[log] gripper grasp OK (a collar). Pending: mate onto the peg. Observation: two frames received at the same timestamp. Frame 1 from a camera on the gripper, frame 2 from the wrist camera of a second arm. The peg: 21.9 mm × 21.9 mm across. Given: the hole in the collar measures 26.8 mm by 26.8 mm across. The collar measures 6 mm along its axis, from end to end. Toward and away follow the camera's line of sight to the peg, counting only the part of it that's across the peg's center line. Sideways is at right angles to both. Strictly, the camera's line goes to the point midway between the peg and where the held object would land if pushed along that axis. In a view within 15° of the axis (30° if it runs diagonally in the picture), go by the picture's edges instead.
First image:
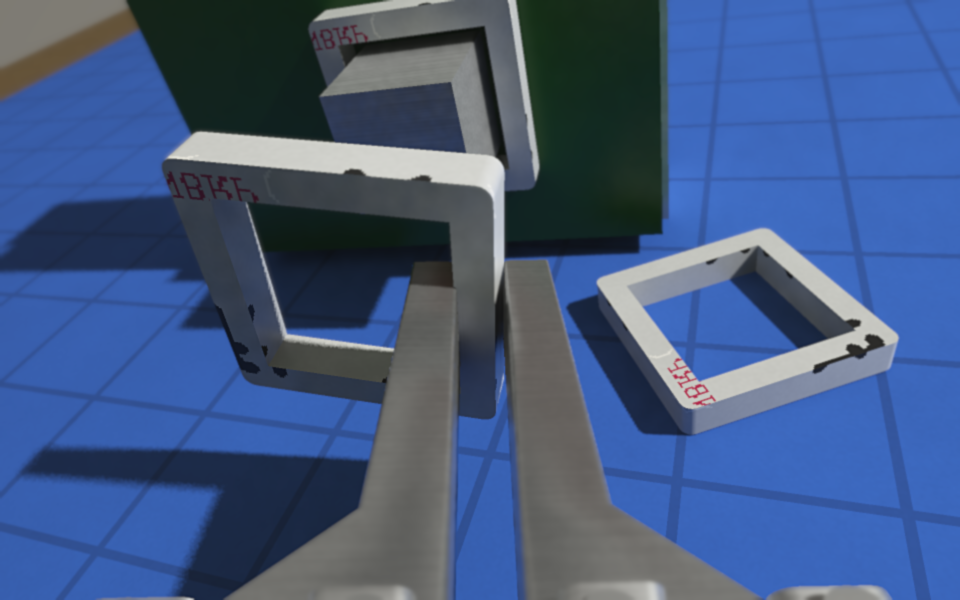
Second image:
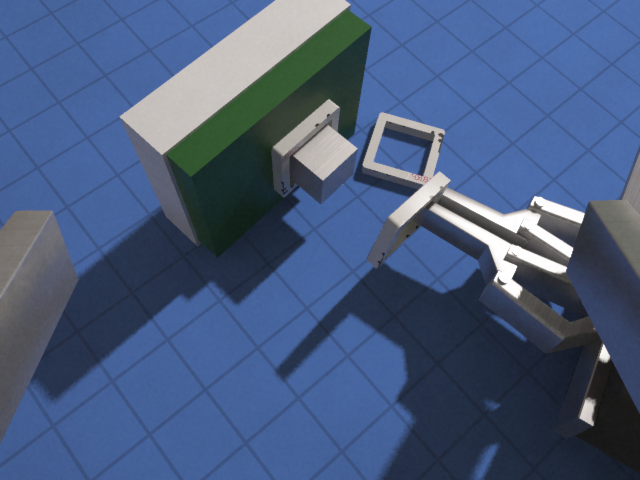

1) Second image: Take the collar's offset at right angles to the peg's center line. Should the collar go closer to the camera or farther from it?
Closer

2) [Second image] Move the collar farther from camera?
No

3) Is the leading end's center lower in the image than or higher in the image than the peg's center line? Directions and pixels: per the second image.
Higher

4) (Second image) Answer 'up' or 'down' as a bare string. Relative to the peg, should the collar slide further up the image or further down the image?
down

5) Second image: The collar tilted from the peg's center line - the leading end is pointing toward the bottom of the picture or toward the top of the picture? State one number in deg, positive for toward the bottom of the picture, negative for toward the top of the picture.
-1

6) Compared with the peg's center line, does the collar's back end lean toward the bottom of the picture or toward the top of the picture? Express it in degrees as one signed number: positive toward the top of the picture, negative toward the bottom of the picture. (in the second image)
-1

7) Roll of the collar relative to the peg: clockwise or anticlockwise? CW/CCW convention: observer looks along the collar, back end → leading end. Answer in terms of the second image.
Clockwise

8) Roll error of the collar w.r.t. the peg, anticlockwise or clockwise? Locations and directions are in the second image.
Clockwise
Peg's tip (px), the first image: [401, 153]
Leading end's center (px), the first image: [363, 271]
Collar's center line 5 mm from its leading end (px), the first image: [349, 297]
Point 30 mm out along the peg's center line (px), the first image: [337, 262]
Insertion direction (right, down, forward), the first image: [0.19, -0.64, 0.75]
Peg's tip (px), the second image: [338, 177]
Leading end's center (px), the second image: [401, 216]
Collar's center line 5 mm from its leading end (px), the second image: [410, 224]
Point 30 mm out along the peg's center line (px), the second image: [390, 220]
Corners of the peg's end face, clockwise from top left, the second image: [323, 180], [357, 148], [353, 174], [320, 204]
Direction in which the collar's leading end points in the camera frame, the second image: [-0.72, -0.65, 0.24]
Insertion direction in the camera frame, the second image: [-0.73, -0.63, 0.25]
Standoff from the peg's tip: 32 mm
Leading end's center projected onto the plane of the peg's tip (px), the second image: [345, 170]
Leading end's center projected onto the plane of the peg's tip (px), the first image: [427, 150]

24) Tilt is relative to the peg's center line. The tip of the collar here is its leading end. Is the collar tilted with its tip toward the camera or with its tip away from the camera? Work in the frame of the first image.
It's tilted 2° with its tip toward the camera.

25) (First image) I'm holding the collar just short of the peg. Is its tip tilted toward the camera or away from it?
Toward the camera.

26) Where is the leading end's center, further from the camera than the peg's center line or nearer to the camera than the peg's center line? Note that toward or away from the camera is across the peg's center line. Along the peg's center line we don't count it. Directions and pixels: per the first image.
Nearer

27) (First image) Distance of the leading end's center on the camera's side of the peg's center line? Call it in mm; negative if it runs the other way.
3
